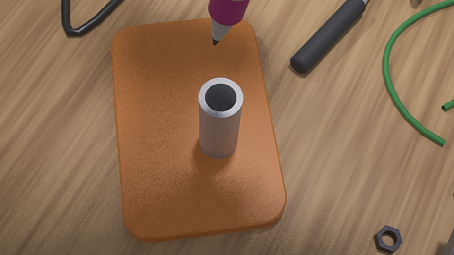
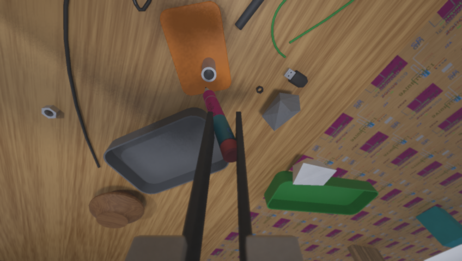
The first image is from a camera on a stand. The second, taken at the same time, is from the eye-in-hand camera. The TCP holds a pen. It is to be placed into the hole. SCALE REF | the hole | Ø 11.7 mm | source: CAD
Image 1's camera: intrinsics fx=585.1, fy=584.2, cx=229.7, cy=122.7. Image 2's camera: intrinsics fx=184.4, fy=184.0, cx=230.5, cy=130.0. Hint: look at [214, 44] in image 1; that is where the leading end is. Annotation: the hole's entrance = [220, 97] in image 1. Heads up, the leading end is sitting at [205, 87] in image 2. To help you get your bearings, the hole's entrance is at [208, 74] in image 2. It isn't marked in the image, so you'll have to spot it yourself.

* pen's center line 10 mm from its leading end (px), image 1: [220, 26]
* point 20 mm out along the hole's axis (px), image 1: [222, 69]
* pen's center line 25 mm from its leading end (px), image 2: [210, 99]
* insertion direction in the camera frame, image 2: [-0.10, -0.58, 0.81]
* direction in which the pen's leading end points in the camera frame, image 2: [-0.26, -0.56, 0.78]
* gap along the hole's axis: 35.9 mm
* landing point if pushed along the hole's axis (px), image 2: [206, 74]
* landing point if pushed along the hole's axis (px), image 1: [212, 97]
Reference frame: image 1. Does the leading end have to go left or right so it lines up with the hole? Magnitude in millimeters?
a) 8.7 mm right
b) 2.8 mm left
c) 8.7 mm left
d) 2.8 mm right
d
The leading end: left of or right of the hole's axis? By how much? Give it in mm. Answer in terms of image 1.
left, 2.8 mm
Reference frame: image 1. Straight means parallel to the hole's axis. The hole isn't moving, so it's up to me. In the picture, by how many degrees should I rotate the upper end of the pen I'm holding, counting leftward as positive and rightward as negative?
9°
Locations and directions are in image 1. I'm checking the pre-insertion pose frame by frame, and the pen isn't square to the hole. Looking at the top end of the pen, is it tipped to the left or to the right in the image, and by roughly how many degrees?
To the right, about 9°
